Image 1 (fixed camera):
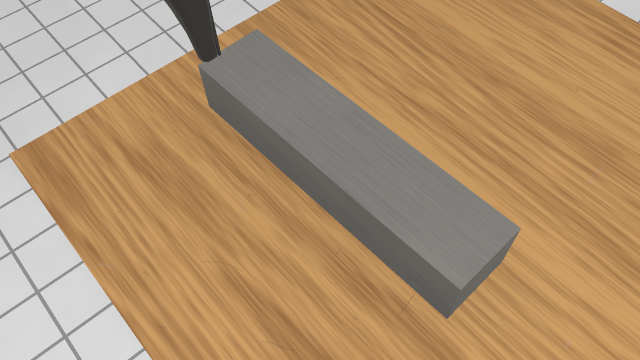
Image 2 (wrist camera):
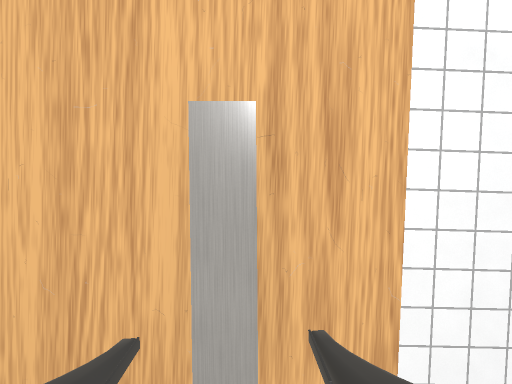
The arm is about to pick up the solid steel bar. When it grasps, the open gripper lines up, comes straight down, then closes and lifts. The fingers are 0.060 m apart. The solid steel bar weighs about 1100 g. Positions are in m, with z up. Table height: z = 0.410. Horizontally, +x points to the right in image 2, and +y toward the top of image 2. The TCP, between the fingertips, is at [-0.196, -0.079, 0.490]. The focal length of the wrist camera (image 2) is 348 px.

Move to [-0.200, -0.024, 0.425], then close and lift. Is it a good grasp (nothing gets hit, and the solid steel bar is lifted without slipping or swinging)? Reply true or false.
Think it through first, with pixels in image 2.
Open fingertips: [168, 184] and [279, 180]
Their height above the table: 0.015 m
Way in: clear.
The fingers overlap it by 0.013 m from their tips.
Width at the pads: 0.033 m
Once gripped, the pads press on it head-on.
Weight: about 1100 g
Center of mass: [225, 241], 0.032 m horizontally from the middle of where it's gripped
That's more twist than the pads can resist.
Answer: false

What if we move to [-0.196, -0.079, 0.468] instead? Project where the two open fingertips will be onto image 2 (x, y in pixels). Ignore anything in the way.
[156, 317] and [299, 311]

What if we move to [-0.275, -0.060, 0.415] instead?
[38, 247] and [146, 243]

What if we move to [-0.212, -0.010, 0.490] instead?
[89, 146] and [262, 141]

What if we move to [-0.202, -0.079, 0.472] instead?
[138, 321] and [285, 315]
